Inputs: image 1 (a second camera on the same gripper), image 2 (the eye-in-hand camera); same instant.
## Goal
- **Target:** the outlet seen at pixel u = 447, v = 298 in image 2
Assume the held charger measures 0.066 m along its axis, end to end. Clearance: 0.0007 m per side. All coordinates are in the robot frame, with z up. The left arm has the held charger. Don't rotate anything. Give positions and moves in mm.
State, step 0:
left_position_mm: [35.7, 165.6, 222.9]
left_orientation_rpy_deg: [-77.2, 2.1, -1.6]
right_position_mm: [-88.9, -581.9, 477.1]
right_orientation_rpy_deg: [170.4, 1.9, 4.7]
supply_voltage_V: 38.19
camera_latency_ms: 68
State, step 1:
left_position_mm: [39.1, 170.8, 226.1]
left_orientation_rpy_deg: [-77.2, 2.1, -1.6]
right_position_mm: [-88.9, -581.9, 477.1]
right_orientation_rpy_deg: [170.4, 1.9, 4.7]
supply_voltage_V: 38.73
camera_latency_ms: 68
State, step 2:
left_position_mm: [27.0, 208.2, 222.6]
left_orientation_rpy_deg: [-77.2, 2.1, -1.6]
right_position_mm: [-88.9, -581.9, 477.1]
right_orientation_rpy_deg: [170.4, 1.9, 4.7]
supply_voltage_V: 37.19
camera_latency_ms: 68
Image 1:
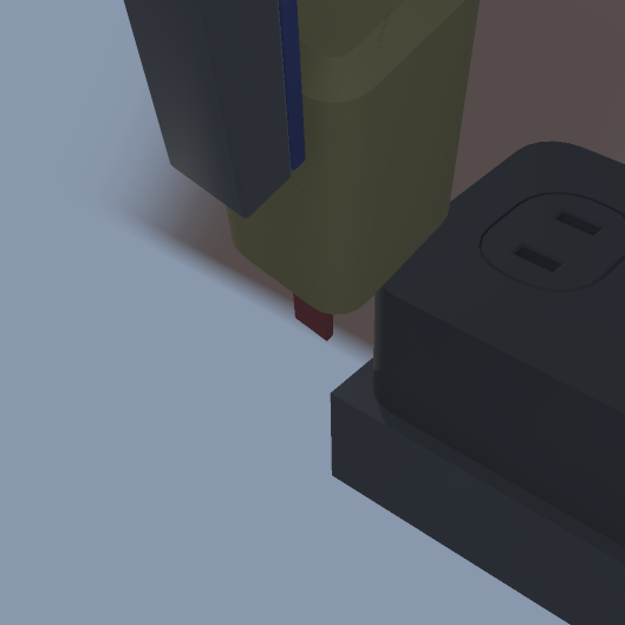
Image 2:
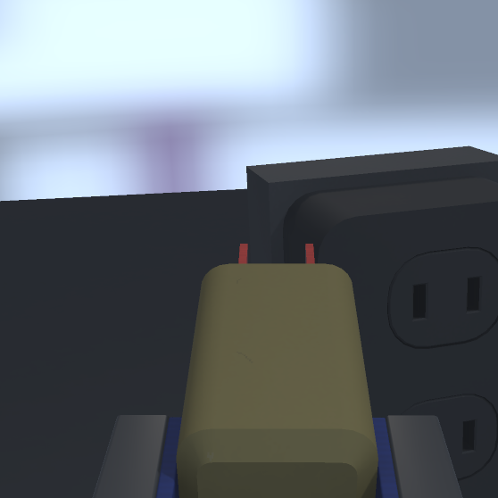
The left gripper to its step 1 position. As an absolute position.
[39.1, 170.8, 226.1]
